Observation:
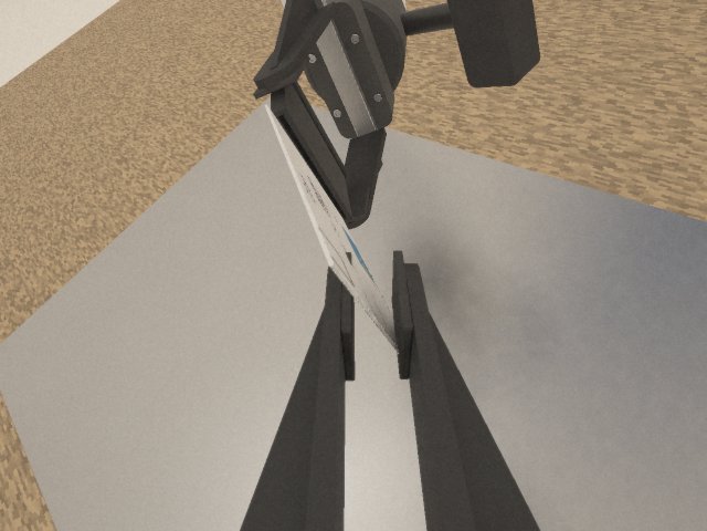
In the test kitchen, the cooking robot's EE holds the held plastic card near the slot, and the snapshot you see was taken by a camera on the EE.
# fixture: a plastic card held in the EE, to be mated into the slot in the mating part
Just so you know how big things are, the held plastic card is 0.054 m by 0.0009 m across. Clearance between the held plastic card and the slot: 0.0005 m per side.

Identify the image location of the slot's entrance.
[316, 173]

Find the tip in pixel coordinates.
[307, 167]

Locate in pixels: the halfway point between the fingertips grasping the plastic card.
[372, 277]

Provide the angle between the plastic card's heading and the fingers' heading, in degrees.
17°

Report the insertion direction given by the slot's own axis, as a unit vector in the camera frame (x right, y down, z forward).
[-0.13, -0.71, 0.69]

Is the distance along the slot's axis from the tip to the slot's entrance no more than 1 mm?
no

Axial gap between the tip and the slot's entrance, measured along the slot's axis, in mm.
11.3 mm

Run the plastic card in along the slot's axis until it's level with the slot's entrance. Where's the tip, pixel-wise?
[306, 152]

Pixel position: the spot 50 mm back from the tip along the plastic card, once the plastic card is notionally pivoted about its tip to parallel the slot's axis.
[316, 262]

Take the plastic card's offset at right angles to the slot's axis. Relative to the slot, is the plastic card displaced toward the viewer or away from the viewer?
Toward the viewer

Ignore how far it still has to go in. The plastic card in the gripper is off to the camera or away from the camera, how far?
To the camera, 10.1 mm.

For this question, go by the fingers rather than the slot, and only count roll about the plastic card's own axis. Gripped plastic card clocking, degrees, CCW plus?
+25°

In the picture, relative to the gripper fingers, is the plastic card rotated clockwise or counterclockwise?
It's rotated counterclockwise.

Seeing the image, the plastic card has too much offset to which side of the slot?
The left

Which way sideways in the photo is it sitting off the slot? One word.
left

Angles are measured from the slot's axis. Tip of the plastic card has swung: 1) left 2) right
1

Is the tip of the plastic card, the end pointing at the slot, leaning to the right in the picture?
No

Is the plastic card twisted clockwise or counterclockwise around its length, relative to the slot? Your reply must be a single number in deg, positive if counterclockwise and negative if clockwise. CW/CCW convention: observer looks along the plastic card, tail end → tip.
1

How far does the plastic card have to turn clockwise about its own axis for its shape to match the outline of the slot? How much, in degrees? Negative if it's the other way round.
1

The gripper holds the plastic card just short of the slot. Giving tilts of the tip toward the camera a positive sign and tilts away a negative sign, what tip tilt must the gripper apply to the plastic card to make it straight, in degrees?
+5°
